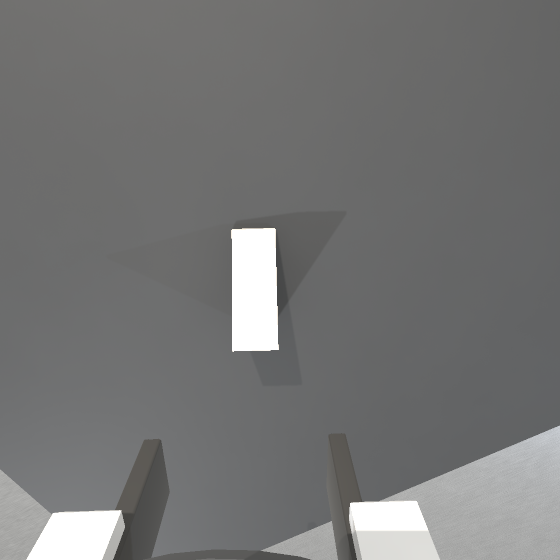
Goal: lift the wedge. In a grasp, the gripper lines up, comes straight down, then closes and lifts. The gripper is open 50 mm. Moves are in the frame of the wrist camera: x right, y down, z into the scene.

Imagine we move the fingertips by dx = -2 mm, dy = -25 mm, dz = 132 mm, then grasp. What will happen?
It's held firmly, and lifts cleanly.

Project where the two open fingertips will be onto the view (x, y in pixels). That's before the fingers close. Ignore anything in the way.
[223, 329] and [299, 327]

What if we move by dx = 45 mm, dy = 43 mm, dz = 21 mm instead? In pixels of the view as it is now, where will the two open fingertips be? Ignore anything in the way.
[306, 552] and [441, 548]

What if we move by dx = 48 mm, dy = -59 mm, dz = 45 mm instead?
[310, 275] and [426, 272]

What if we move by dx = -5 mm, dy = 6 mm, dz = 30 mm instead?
[176, 443] and [304, 439]

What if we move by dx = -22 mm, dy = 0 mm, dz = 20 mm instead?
[122, 437] and [259, 433]

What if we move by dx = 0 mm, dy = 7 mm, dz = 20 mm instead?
[182, 455] and [320, 451]

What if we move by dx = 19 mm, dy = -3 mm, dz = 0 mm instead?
[228, 454] and [387, 449]

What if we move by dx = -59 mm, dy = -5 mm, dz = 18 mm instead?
[17, 425] and [157, 421]
